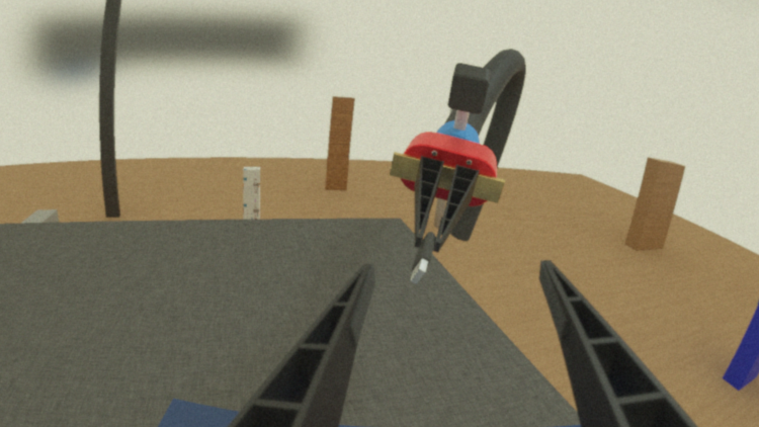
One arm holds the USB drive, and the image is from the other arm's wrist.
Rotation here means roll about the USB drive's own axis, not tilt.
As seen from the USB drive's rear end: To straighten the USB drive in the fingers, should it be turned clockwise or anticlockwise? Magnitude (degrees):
Clockwise, 18 degrees
